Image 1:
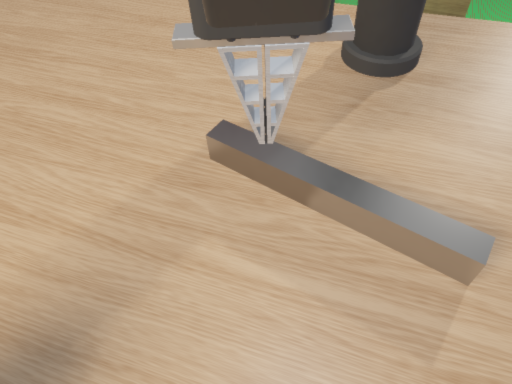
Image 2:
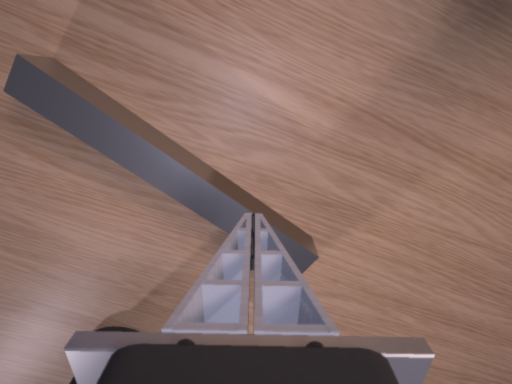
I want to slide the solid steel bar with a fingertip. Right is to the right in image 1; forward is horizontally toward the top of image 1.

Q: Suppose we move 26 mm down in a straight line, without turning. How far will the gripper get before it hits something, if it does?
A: All the way
